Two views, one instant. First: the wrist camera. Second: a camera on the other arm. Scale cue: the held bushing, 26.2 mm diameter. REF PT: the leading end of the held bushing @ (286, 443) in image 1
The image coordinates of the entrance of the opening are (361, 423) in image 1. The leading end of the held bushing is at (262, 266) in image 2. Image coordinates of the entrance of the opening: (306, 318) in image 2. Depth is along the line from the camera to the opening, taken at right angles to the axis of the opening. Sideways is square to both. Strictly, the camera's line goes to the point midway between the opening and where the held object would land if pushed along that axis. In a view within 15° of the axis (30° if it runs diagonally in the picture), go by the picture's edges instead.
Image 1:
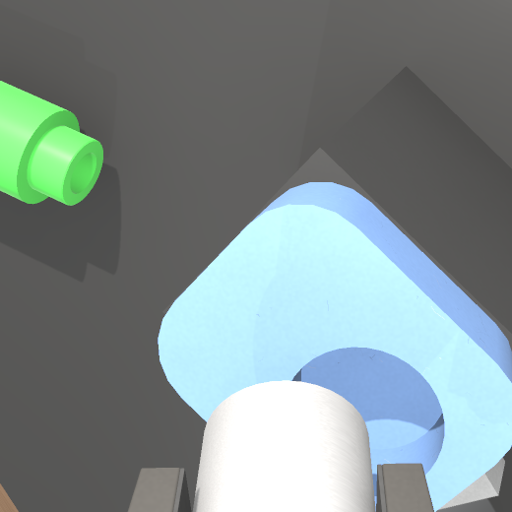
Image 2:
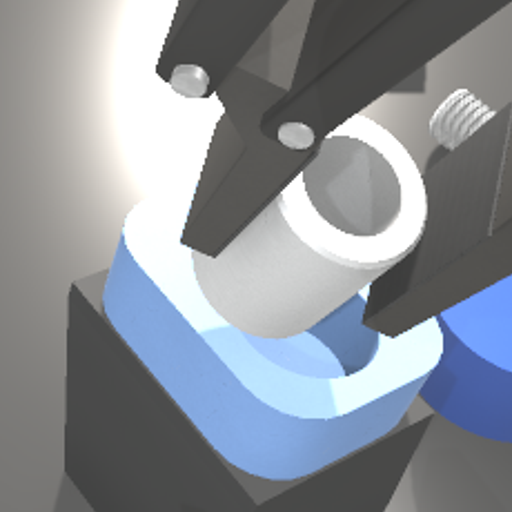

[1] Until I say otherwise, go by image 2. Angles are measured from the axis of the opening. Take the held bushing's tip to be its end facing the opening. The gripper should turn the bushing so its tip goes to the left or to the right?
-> So the tip goes to the right.
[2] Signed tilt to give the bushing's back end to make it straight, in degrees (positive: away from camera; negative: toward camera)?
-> +14°
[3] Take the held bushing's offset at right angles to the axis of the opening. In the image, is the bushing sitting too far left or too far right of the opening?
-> Left
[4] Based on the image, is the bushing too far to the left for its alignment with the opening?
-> Yes
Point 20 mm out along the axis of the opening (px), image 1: (342, 491)
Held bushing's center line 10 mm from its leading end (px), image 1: (285, 494)
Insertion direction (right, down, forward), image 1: [0.21, -0.24, 0.95]
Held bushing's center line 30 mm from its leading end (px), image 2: (352, 186)
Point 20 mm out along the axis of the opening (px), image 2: (347, 237)
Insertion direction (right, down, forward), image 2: [-0.19, 0.61, 0.77]
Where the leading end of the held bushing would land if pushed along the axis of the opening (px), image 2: (247, 300)
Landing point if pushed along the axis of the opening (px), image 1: (297, 417)
